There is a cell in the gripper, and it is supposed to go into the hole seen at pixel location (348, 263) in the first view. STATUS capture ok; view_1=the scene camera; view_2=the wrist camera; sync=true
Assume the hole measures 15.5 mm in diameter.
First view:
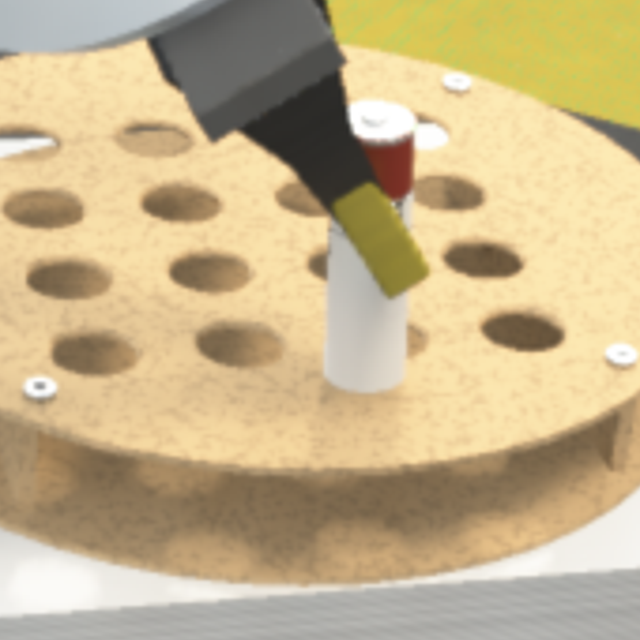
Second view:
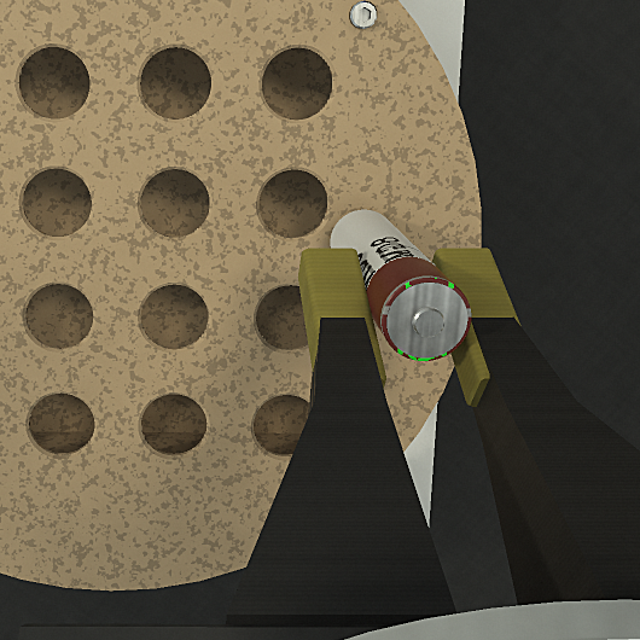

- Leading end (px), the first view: (364, 373)
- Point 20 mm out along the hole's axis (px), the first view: (357, 169)
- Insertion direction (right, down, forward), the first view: [-0.10, 0.85, 0.52]
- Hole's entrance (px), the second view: (175, 204)
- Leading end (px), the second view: (362, 240)
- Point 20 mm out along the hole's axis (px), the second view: (175, 220)
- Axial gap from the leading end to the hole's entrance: 1.7 mm
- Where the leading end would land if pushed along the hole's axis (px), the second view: (360, 239)
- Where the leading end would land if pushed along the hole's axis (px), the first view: (363, 381)
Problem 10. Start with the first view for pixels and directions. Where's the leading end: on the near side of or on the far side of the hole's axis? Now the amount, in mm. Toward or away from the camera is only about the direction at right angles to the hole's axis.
42.0 mm to the near side
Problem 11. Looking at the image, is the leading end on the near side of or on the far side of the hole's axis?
Near side
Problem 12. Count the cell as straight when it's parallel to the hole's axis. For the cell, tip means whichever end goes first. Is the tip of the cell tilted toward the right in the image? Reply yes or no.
yes
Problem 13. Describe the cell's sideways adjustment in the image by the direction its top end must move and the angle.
Right, 3.1°
